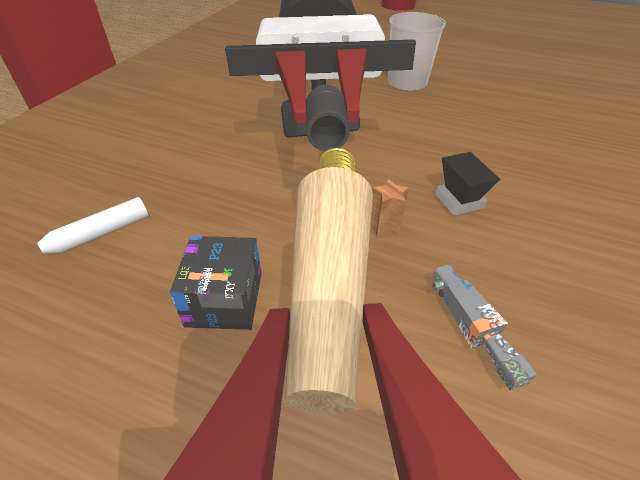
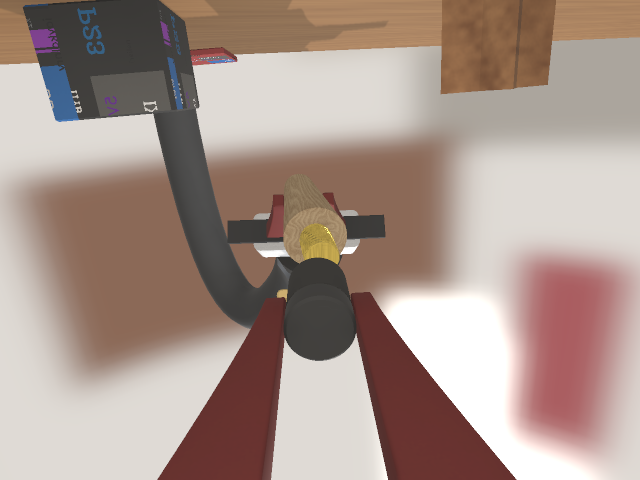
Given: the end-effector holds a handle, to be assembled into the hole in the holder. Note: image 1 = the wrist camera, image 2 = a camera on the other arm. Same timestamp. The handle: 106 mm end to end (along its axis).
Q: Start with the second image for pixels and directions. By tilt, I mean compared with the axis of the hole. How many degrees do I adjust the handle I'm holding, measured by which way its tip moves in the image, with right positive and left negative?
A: -6°

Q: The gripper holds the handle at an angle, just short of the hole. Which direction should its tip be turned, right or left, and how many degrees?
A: Left, 6 degrees

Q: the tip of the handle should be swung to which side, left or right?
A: left

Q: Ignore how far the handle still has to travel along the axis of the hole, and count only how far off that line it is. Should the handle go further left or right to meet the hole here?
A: left

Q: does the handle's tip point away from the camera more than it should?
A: yes
